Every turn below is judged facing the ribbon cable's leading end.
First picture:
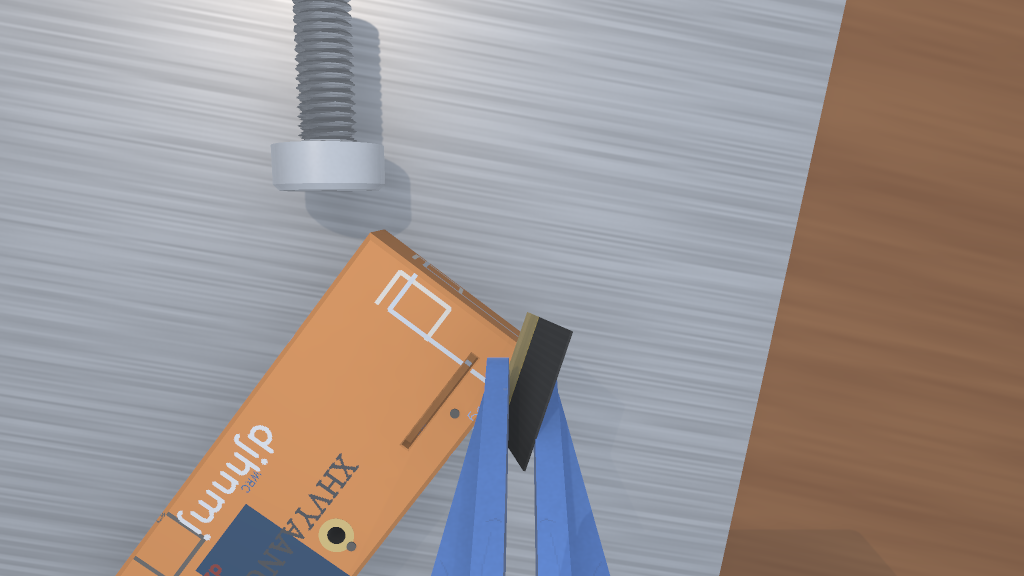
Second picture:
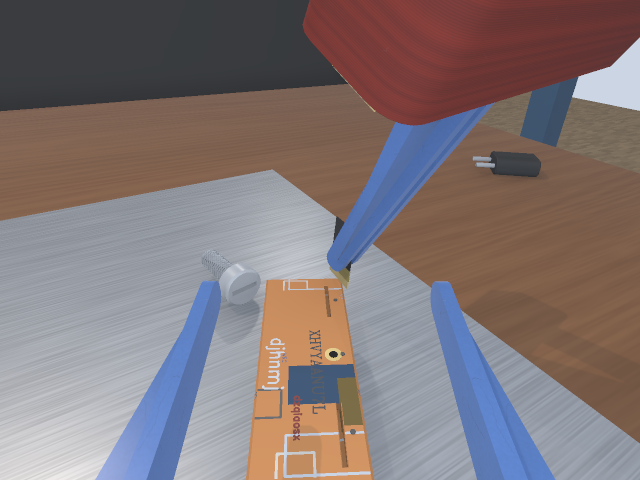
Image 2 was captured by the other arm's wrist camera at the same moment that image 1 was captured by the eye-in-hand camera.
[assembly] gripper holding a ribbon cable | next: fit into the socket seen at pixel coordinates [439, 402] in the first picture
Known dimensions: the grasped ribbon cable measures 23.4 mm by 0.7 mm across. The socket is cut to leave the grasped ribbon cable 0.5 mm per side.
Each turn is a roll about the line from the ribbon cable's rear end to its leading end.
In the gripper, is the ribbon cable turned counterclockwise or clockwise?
counterclockwise
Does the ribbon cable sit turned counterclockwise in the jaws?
yes
